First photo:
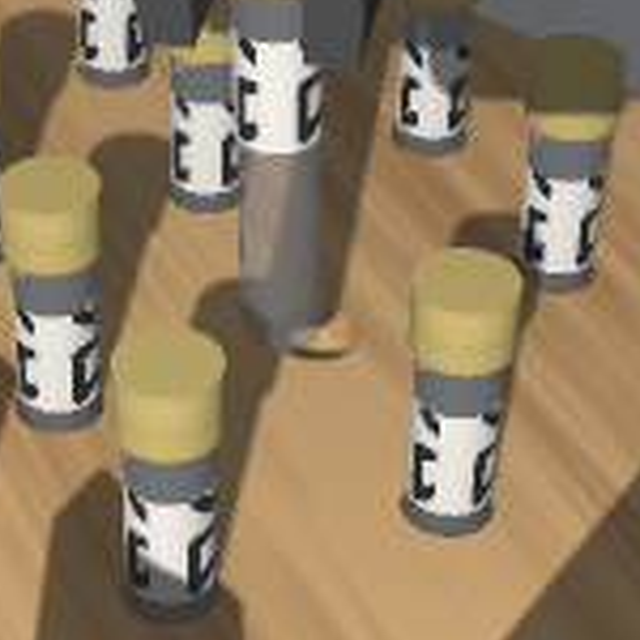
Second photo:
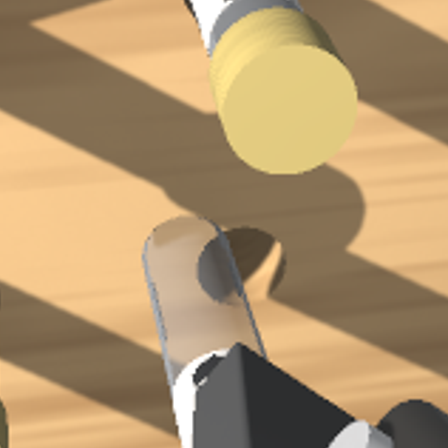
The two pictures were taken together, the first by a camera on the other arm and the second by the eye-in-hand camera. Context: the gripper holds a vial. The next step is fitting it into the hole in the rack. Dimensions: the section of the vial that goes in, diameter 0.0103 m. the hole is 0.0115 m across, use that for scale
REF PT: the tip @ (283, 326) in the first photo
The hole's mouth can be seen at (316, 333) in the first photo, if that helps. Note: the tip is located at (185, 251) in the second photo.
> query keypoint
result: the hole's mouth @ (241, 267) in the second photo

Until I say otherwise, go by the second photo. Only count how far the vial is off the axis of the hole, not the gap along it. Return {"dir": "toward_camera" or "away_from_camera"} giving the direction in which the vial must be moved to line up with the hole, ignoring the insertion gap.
{"dir": "away_from_camera"}

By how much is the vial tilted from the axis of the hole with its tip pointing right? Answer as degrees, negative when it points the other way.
-1
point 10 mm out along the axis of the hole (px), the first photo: (318, 273)
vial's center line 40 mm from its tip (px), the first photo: (276, 55)
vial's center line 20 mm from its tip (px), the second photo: (210, 342)
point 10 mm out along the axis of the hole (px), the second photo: (254, 310)
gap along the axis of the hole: 9.7 mm
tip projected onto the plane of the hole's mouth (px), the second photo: (175, 211)
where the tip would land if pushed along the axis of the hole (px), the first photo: (281, 385)
